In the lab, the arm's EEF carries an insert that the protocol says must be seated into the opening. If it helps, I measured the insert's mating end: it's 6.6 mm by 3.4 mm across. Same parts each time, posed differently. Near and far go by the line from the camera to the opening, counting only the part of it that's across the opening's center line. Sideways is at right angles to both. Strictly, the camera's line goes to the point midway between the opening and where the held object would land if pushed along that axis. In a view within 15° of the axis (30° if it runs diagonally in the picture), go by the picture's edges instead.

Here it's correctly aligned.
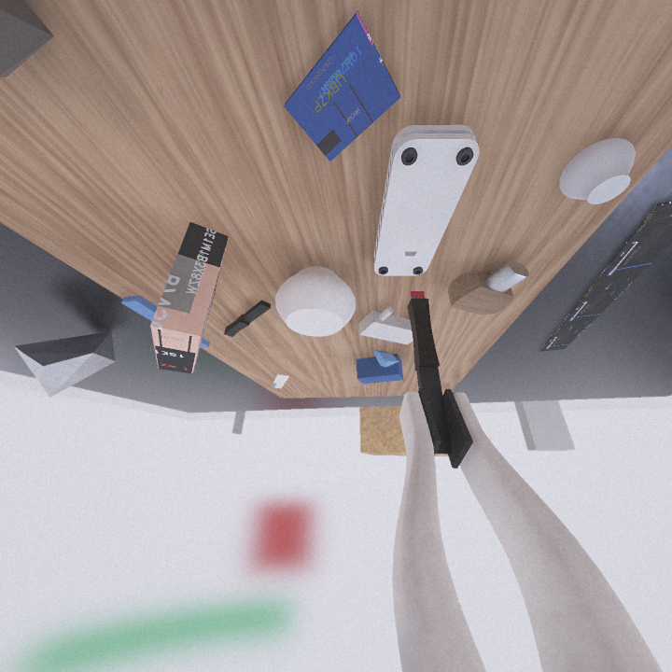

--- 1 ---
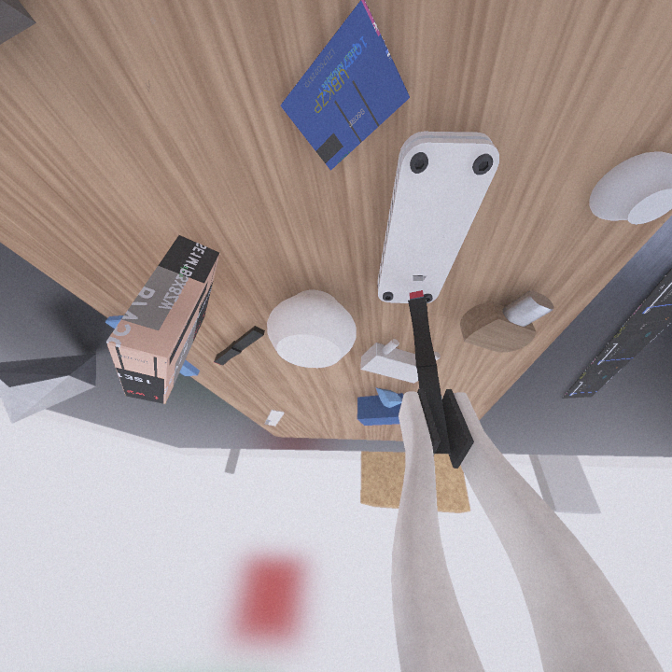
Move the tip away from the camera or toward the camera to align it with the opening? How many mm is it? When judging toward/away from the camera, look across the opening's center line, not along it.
toward, 6.4 mm
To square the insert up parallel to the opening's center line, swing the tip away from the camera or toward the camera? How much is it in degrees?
away, 9 degrees

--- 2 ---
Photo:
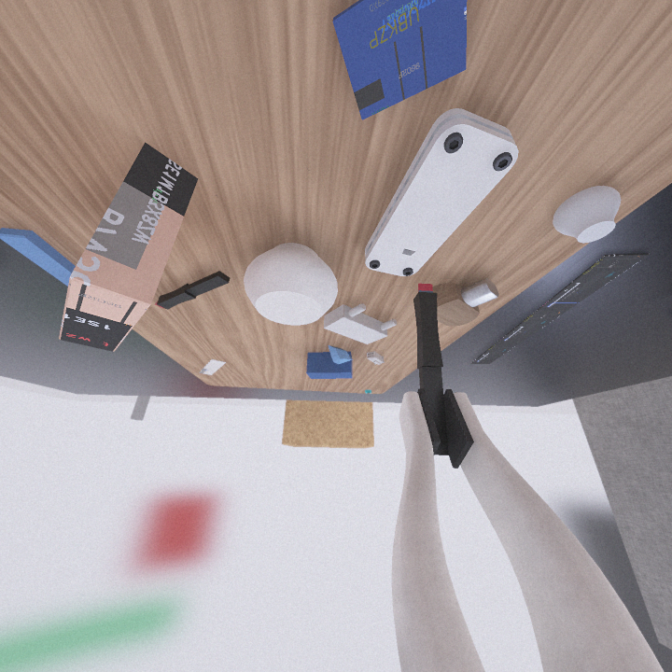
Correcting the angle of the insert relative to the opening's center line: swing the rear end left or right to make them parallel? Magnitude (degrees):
right, 3 degrees
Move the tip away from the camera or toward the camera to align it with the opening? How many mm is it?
away, 0.2 mm
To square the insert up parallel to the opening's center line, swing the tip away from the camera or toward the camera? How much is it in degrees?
away, 6 degrees

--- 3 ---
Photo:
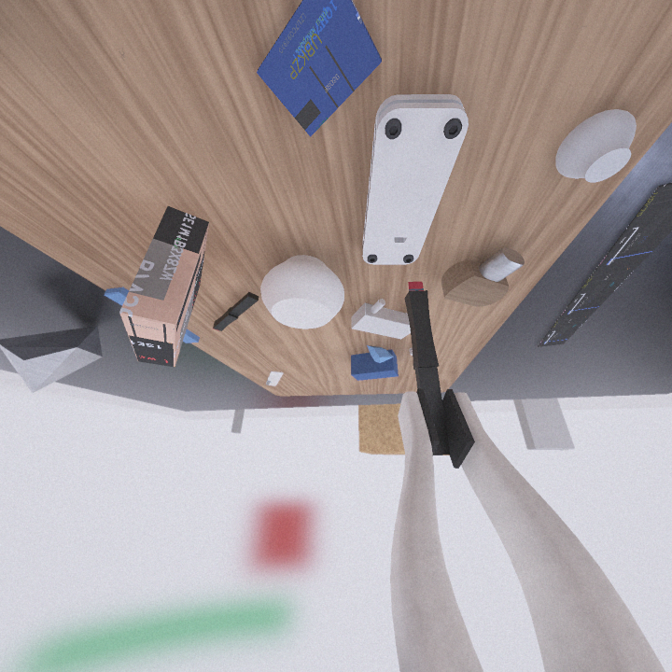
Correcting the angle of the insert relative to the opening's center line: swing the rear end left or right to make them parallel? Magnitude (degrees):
0 degrees
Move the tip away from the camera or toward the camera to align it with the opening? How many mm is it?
away, 0.6 mm
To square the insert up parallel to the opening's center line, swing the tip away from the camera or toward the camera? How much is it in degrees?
away, 11 degrees

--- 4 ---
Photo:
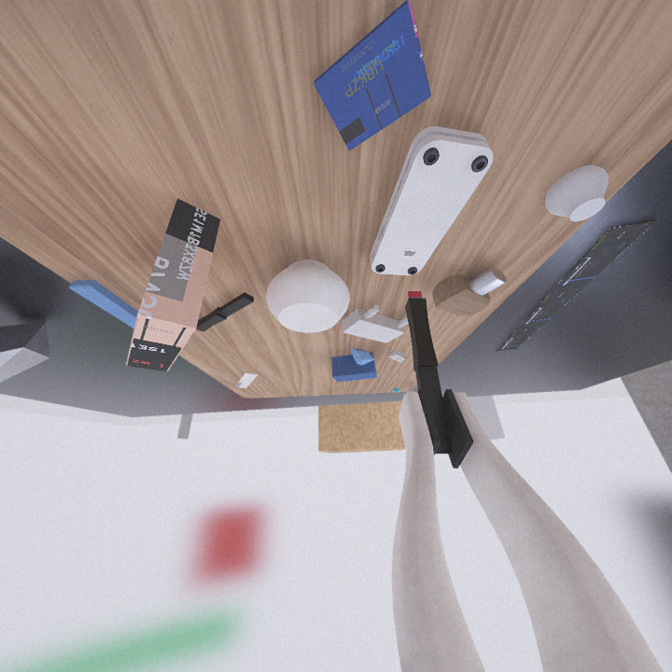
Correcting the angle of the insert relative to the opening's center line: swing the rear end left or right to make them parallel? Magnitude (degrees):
right, 2 degrees
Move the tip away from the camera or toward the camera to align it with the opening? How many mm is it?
away, 3.9 mm
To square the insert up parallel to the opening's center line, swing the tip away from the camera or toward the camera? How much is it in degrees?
toward, 1 degree

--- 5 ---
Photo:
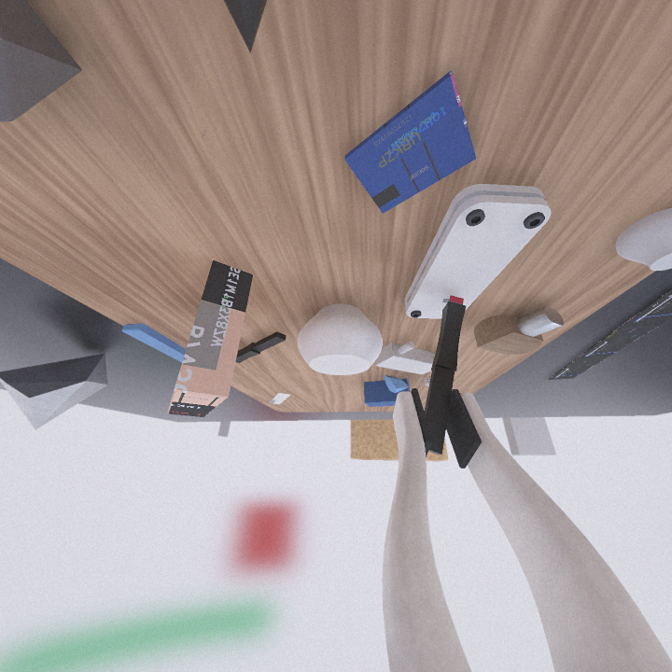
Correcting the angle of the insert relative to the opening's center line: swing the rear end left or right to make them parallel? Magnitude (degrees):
right, 16 degrees
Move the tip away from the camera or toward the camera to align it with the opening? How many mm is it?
away, 3.4 mm
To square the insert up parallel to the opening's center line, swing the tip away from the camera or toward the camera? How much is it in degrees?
toward, 9 degrees

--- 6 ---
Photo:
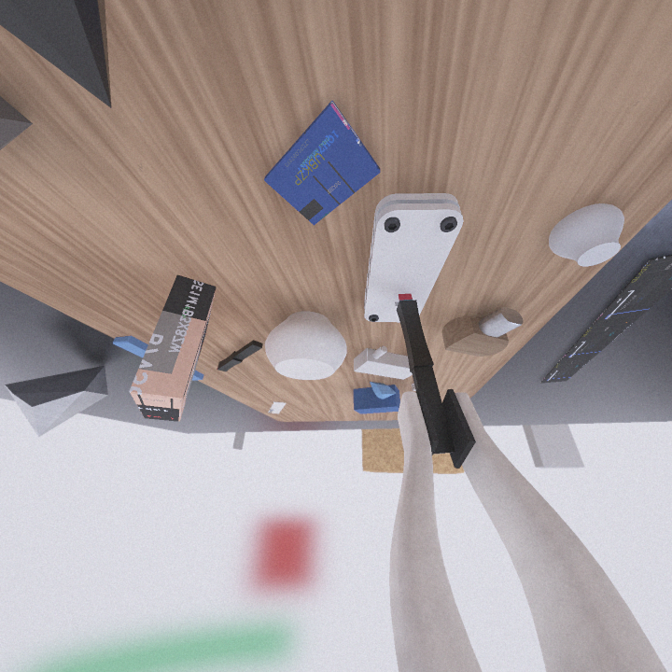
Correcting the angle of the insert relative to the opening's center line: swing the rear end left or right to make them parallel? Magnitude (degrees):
left, 5 degrees
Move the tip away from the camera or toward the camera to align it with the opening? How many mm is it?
away, 7.6 mm
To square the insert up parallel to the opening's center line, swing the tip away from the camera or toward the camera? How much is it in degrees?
away, 2 degrees

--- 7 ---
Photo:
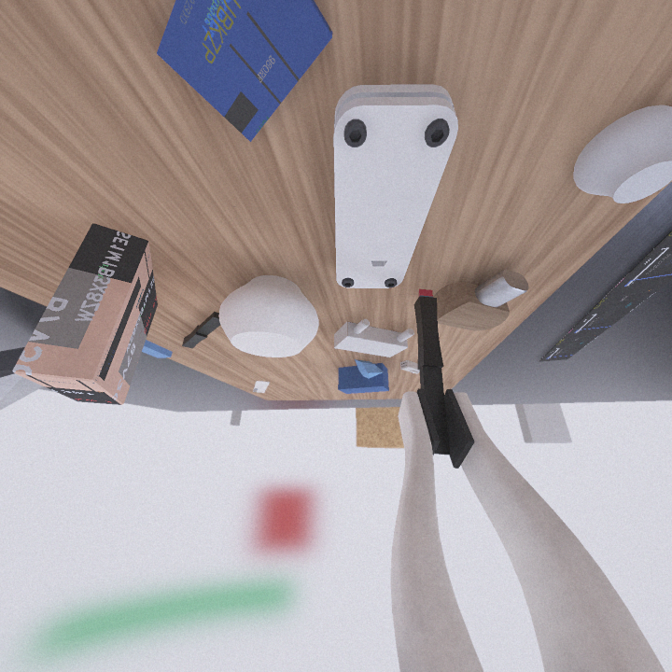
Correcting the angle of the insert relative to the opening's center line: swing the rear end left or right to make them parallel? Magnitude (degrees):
right, 3 degrees
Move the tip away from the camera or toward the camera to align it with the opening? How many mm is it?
toward, 25.3 mm
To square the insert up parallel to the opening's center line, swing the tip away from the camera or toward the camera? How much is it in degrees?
toward, 1 degree
